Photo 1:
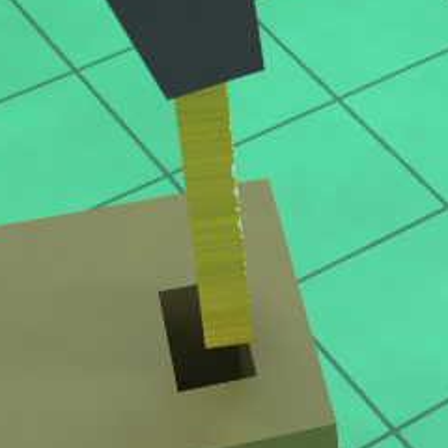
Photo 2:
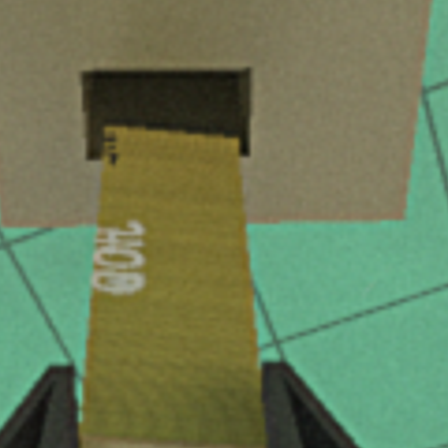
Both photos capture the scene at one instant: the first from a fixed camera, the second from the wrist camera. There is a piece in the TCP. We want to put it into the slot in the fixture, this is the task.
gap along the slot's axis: 6 mm
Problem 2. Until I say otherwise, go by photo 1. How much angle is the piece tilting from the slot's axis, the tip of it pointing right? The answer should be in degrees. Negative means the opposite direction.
0.8
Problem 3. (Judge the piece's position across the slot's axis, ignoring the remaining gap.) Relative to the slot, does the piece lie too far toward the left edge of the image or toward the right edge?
It lies too far toward the right edge.
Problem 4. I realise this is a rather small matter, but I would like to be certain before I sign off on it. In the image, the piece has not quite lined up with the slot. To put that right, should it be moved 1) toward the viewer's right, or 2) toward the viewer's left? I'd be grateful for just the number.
2
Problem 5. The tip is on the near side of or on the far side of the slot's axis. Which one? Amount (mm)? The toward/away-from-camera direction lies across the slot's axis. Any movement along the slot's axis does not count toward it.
far side, 1 mm
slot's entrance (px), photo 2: (167, 115)
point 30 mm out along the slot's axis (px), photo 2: (172, 215)
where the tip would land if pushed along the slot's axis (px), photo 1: (228, 328)
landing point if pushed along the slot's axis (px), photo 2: (169, 140)
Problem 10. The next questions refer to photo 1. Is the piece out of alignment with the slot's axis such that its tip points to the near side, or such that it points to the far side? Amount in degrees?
far side, 1.4°
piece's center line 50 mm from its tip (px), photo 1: (202, 98)
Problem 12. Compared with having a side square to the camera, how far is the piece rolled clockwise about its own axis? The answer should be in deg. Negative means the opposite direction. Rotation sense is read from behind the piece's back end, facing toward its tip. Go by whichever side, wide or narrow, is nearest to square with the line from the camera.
1.2
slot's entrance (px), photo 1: (206, 332)
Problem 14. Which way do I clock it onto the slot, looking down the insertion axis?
Counterclockwise
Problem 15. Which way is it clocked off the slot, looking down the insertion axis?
Clockwise
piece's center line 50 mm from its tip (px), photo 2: (170, 348)
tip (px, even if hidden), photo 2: (169, 157)
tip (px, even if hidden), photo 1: (226, 306)
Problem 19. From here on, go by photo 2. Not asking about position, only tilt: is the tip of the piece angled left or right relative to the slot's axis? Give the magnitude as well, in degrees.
right, 1.3°
